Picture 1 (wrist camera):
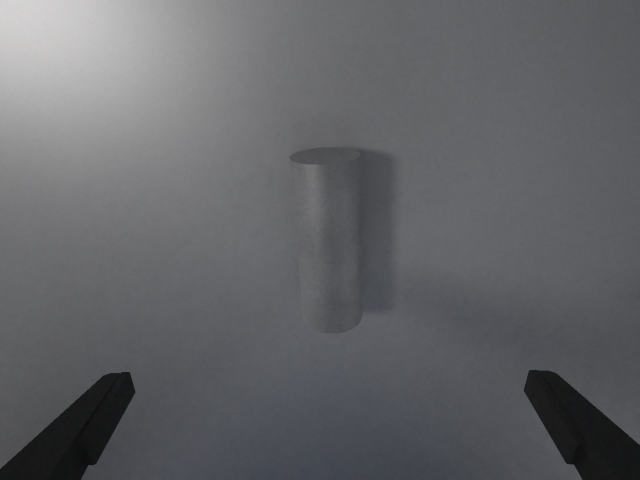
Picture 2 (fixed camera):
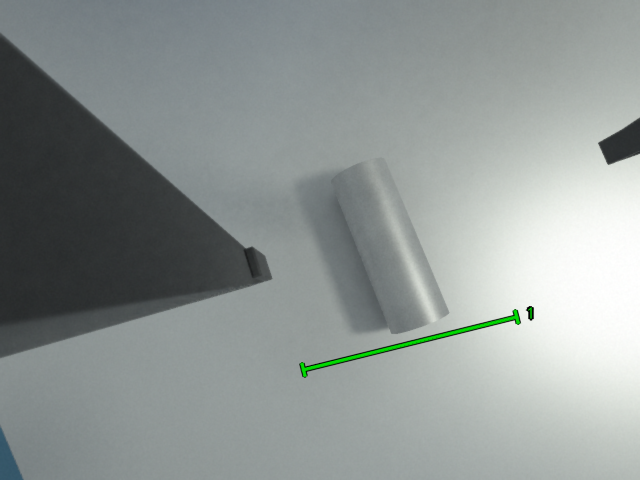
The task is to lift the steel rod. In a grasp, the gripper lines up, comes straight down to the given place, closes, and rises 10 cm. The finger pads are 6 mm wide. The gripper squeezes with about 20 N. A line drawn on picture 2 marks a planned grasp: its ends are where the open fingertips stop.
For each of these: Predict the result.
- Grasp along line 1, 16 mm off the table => The fingers miss it, and close on air.
